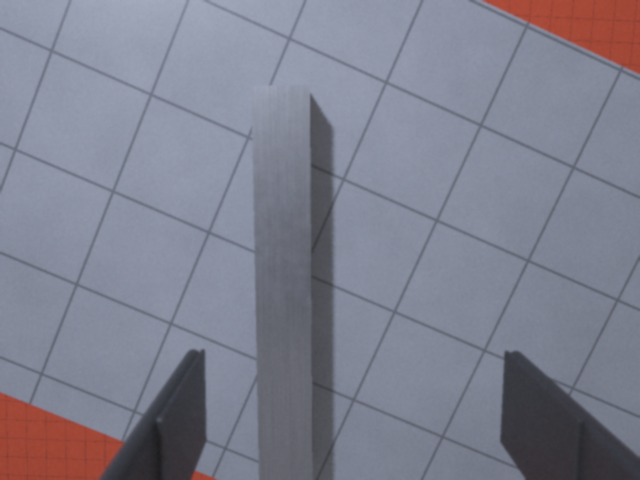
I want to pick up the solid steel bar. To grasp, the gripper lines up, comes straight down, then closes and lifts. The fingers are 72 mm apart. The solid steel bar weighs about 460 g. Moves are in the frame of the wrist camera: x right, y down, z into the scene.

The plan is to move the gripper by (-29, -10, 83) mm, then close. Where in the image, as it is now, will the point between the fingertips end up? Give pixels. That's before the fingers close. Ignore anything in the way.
(267, 312)

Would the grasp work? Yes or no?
Yes

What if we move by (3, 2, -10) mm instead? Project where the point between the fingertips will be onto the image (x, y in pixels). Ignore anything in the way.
(370, 419)

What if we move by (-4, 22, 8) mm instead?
(335, 472)

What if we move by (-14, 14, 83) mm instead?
(305, 373)

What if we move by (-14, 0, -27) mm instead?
(290, 434)
